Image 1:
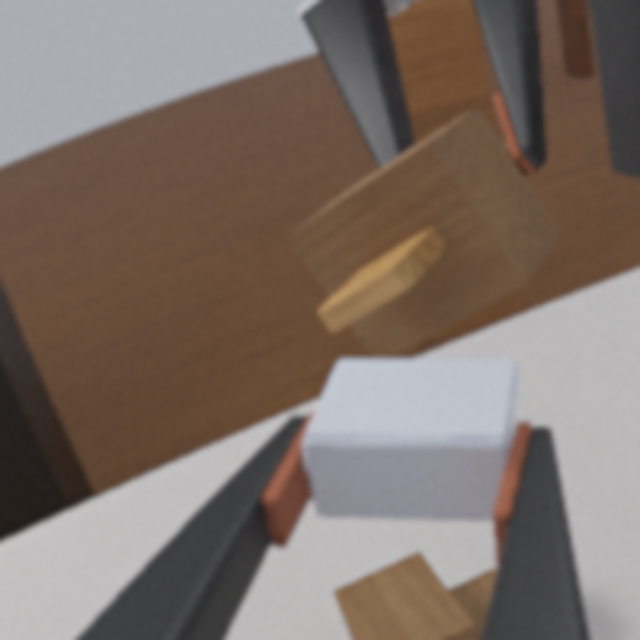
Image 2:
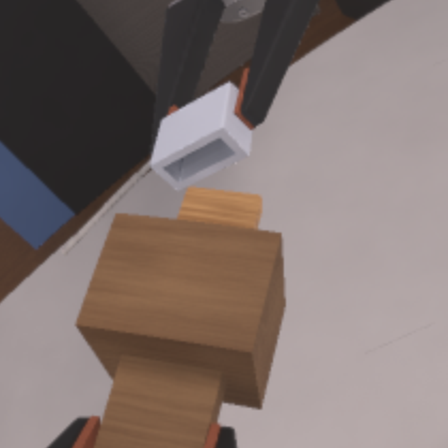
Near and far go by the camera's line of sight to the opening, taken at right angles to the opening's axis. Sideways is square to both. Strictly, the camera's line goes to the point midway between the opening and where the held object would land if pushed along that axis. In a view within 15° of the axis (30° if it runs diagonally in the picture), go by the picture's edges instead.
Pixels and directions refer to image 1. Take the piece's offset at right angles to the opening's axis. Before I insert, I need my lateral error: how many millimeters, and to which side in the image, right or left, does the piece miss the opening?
18.3 mm, left

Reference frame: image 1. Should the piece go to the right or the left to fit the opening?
It should go to the right.

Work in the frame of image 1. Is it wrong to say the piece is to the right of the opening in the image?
Yes

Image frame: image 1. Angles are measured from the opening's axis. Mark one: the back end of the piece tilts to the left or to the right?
right
